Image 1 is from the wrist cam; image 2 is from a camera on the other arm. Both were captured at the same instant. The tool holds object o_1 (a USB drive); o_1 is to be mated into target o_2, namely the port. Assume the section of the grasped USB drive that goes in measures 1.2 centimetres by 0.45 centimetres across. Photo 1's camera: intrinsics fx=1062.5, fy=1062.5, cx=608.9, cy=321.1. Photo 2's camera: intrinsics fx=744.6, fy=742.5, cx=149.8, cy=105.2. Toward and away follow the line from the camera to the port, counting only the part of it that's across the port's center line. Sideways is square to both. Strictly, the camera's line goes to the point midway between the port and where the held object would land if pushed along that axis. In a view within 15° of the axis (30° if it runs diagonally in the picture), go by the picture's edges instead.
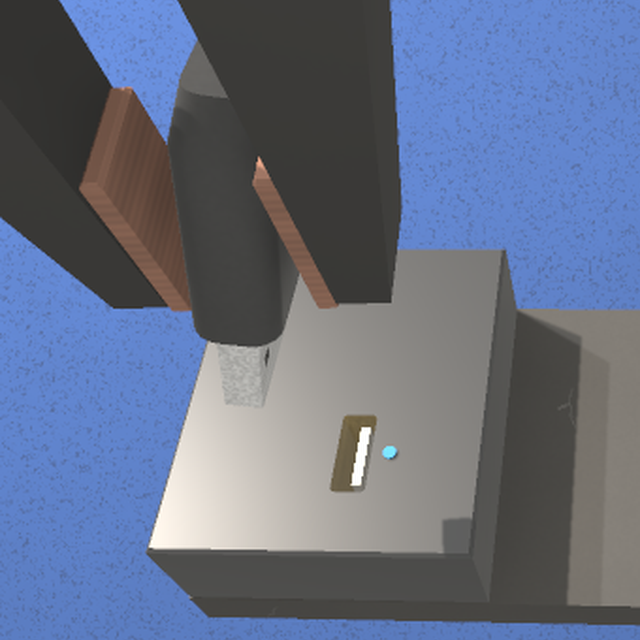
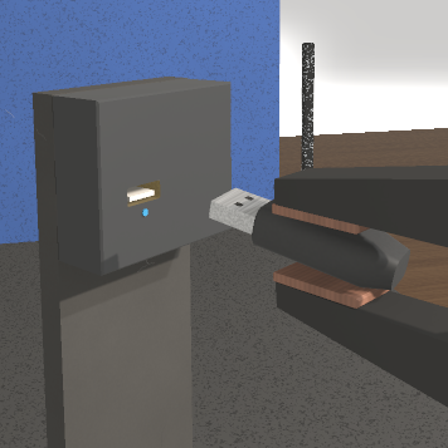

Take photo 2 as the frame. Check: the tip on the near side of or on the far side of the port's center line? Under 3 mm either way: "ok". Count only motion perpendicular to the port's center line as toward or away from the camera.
near side

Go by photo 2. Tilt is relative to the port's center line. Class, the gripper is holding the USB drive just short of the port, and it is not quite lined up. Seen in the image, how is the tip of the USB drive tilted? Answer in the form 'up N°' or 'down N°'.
up 7.5°

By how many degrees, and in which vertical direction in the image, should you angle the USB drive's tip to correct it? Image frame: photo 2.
7.5° down

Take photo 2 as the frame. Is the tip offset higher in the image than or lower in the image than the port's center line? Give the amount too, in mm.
higher, 2.2 mm

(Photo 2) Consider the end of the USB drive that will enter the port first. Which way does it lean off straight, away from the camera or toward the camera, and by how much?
Toward the camera, 13.9°

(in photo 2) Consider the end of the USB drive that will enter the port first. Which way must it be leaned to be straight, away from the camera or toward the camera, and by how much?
Away from the camera, 13.9°

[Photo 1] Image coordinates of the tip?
(254, 369)

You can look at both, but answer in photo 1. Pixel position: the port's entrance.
(353, 452)

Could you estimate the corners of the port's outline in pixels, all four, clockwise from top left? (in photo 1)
(343, 415), (377, 415), (364, 492), (329, 491)

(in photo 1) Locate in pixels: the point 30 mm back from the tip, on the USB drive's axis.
(237, 177)

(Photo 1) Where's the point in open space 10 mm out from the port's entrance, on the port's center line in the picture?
(337, 420)

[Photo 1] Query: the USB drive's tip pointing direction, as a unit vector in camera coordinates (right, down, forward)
[-0.18, 0.69, 0.71]

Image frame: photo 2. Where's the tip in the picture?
(221, 202)

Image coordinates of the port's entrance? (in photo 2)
(144, 193)

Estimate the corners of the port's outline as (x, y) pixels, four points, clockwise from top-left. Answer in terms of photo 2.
(127, 188), (160, 179), (160, 197), (127, 207)

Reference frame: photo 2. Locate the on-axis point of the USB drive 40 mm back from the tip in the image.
(384, 263)

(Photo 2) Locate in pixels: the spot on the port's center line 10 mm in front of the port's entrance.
(170, 199)

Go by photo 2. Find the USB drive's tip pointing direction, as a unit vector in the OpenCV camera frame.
[-0.81, -0.26, 0.52]

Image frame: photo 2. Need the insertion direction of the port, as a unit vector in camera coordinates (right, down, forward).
[-0.71, -0.08, 0.70]

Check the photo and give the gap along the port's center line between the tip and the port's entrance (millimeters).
31.4 mm

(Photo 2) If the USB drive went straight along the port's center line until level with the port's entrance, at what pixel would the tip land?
(131, 182)

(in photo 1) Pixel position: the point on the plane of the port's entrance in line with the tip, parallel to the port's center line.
(321, 481)

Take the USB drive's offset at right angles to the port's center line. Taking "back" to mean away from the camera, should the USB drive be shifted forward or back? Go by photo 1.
back

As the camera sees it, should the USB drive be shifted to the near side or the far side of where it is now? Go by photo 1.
the far side

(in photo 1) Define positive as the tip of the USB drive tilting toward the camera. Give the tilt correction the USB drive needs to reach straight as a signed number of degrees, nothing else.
-2.0

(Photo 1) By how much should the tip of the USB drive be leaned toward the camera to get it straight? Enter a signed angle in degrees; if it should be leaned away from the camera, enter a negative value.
-2.0°
